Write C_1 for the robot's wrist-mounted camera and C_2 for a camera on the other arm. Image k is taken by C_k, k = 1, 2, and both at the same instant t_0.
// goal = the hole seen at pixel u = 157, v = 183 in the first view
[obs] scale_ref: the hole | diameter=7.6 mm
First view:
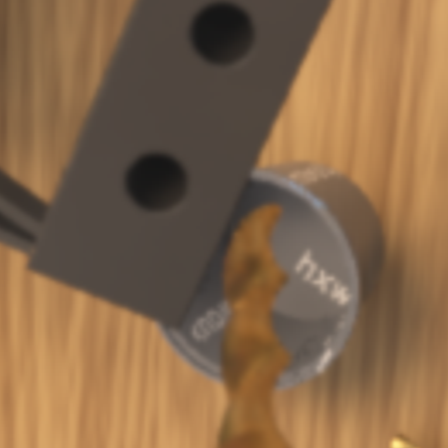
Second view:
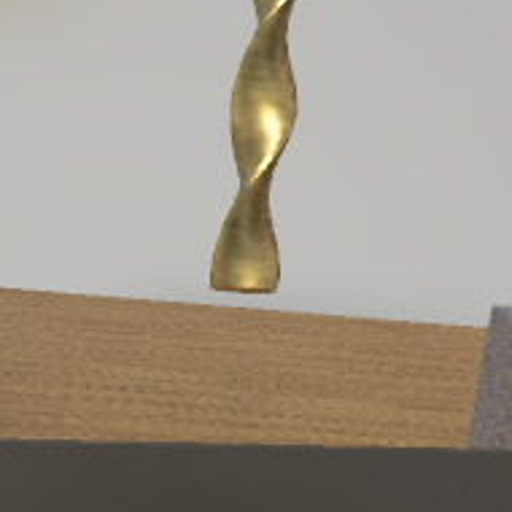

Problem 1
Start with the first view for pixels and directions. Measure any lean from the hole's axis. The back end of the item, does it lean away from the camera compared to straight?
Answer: Yes

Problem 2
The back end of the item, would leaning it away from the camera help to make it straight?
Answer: No

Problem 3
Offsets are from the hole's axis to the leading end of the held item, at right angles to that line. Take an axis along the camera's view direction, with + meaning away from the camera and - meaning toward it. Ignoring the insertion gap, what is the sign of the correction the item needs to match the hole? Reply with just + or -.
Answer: +

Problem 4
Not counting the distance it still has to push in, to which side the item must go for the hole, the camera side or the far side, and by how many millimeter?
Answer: To the far side, 1.2 mm.

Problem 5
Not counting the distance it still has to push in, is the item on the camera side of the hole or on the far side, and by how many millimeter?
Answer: On the camera side, 1.2 mm.

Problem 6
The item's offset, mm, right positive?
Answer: 12.1 mm

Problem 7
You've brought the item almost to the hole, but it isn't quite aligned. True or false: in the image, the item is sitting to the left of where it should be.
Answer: False

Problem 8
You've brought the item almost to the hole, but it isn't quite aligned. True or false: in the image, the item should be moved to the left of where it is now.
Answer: True
